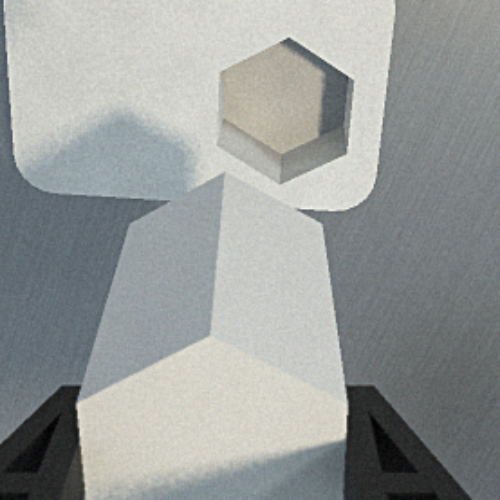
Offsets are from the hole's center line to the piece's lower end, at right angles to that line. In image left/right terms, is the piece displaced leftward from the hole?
Yes

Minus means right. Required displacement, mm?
-8.2 mm

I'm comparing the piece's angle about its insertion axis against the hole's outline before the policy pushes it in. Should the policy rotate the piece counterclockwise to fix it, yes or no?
No.

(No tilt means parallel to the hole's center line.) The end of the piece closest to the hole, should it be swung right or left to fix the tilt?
It should be swung right.

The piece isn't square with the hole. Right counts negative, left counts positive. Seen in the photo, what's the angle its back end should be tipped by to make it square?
2°

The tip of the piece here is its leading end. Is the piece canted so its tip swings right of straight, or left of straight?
Left
